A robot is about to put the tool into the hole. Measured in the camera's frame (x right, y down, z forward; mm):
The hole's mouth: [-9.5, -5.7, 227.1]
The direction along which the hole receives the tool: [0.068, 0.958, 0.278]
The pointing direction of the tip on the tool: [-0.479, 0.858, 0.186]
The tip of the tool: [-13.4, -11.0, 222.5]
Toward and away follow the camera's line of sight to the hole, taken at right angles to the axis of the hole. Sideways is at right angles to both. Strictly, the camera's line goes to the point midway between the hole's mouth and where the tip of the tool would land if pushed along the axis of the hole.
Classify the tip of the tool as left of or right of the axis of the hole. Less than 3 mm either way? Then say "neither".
left

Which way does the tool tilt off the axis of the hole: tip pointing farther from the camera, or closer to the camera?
closer

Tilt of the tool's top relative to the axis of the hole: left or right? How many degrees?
right, 32.7 deg
